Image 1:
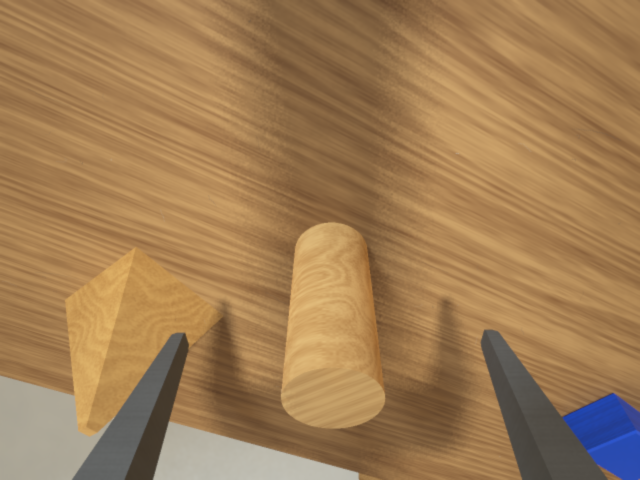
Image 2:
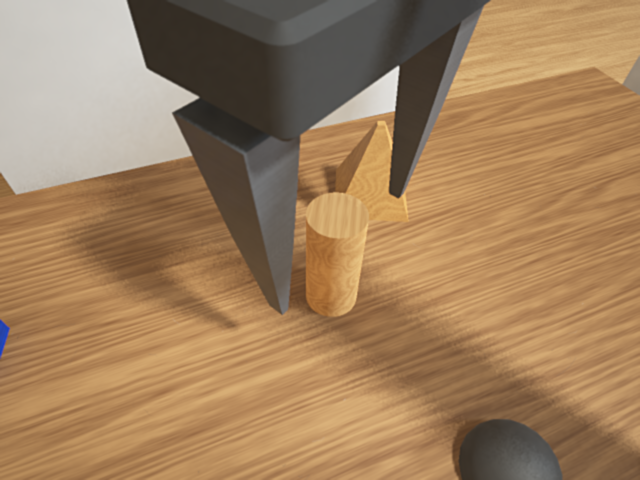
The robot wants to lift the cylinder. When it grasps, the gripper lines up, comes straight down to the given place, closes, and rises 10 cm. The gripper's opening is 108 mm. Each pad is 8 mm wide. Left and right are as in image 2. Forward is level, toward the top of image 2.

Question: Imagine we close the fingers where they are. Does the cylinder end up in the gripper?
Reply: Yes
